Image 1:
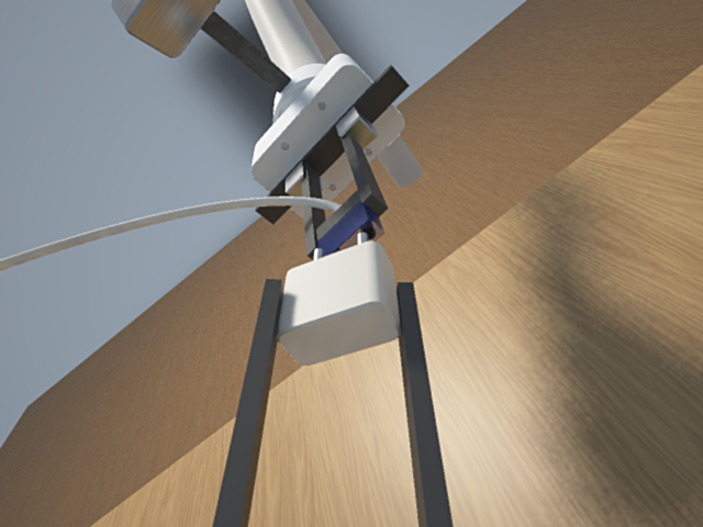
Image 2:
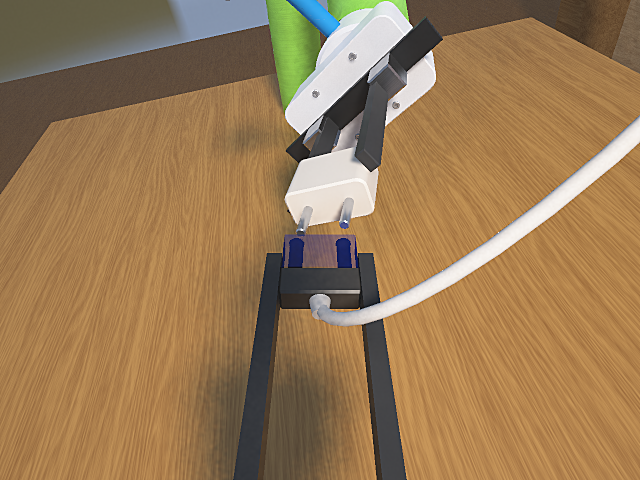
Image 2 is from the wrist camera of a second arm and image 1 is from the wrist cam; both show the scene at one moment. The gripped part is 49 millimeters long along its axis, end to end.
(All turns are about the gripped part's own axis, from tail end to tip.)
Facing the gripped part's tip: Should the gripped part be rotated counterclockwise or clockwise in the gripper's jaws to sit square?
Counterclockwise

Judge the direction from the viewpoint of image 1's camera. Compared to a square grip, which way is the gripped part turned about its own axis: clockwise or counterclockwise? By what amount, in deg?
Counterclockwise, 26°

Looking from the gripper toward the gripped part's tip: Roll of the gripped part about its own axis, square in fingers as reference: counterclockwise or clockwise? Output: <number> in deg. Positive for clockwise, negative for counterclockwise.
-26
